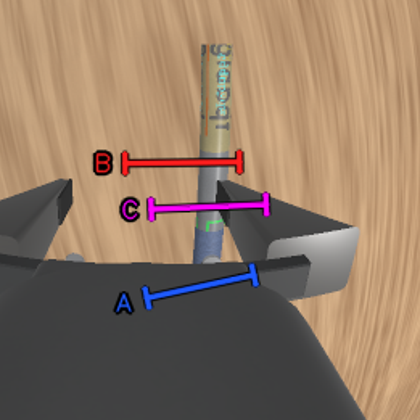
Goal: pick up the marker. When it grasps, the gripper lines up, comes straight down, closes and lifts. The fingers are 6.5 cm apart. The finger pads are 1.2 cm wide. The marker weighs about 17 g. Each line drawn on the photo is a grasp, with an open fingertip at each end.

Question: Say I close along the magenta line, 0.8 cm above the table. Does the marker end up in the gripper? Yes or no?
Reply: Yes
